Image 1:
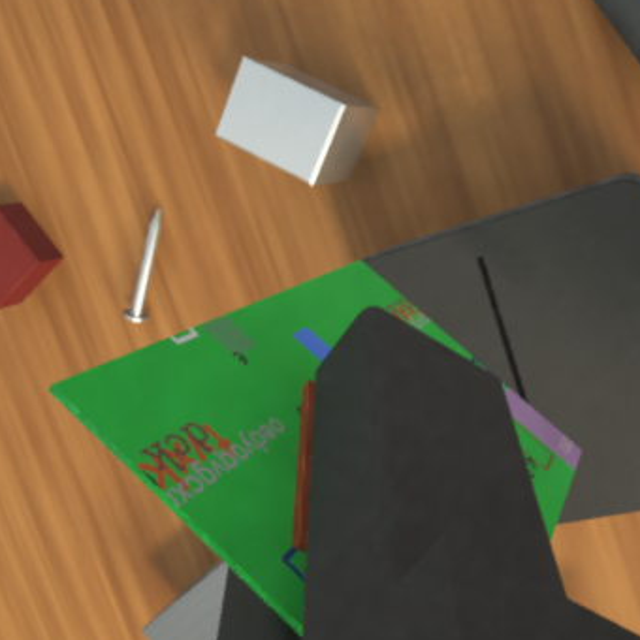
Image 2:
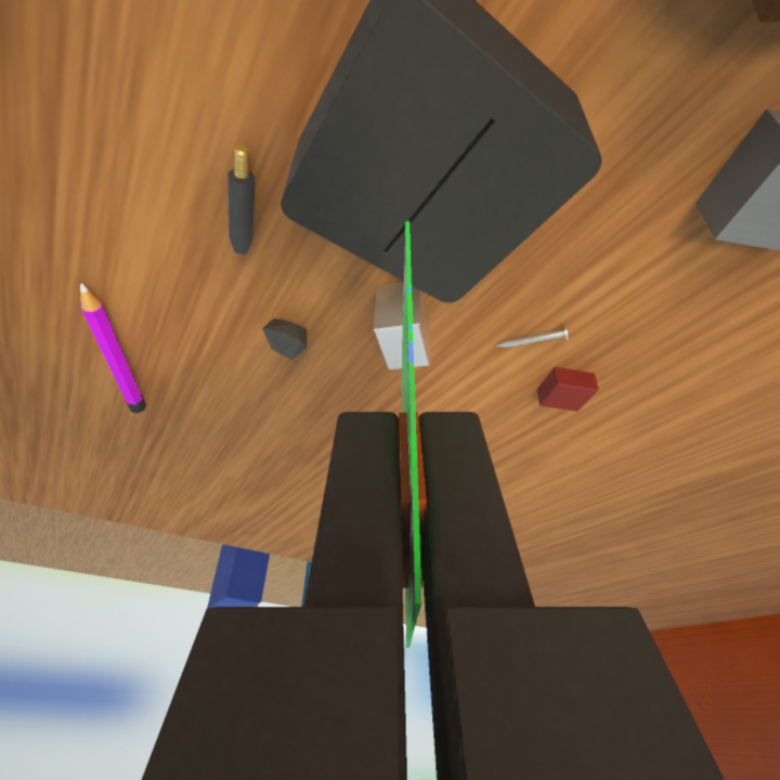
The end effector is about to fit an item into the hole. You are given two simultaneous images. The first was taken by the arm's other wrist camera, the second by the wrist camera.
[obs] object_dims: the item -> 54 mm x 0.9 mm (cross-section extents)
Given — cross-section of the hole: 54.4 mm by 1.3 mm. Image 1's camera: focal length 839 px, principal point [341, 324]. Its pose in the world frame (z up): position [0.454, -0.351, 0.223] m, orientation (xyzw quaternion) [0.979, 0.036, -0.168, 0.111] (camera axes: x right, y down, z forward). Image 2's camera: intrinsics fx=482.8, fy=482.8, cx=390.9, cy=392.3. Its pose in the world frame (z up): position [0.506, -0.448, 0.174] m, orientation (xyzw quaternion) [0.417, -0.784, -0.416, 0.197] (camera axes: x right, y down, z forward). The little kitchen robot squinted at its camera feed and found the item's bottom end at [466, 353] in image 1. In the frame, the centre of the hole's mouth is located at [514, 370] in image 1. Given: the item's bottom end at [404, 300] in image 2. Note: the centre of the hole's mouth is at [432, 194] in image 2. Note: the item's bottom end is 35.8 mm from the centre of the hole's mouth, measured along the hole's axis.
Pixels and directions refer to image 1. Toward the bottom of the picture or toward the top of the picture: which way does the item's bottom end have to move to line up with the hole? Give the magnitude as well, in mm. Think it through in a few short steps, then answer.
Tip at [466, 353], hole at [514, 370]
Gap along the axis ≈ 35.8 mm
Pushed straight in, it lands at [498, 316]
Its miss has a component of 53.2 px toward the top of the picture
Scale that way ≈ 4.29 px/mm
Offset = 53.2 / 4.29 = 12.4 mm
Answer: down, 12.4 mm
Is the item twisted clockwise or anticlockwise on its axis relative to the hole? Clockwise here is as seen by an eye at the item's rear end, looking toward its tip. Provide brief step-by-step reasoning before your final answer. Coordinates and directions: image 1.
Across its tip, its midline runs from [364, 265] to [574, 446]
Matched to the hole, that would run from [425, 222] to [506, 481]
So it's rolled about 34° anticlockwise
Answer: anticlockwise
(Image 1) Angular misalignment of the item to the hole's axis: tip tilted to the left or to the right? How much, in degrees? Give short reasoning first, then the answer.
Tip at [466, 353]
50 mm back along its center line: [375, 446]
If it were straight, that would be at [391, 443]
The difference has a component of 16.4 px to the left
At about 7.28 px/mm, that's 16.4 / 7.28 = 2.3 mm
Its rear end leans asin(2.3 / 50) = 3° that way, so its tip points to the right
Answer: right, 3°
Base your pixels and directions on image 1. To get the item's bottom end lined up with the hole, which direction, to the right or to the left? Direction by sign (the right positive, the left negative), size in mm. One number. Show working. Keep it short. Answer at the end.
Tip at [466, 353], hole at [514, 370]
Gap along the axis ≈ 35.8 mm
Pushed straight in, it lands at [498, 316]
Its miss has a component of 18.2 px to the left
Scale that way ≈ 4.45 px/mm
Offset = 18.2 / 4.45 = 4.1 mm
Answer: 4.1
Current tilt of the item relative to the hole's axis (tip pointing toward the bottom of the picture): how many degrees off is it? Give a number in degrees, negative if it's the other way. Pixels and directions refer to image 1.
-1
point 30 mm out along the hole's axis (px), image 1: [491, 410]
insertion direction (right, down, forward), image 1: [0.34, -0.21, 0.92]
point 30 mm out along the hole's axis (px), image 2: [433, 257]
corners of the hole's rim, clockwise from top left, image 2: [488, 122], [492, 124], [387, 251], [384, 250]
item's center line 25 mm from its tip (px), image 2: [406, 370]
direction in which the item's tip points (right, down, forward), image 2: [0.00, -0.83, 0.55]
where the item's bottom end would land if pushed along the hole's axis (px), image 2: [407, 224]
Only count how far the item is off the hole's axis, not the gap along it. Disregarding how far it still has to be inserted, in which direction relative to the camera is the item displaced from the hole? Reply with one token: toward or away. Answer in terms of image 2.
away
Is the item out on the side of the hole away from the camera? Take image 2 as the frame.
Yes
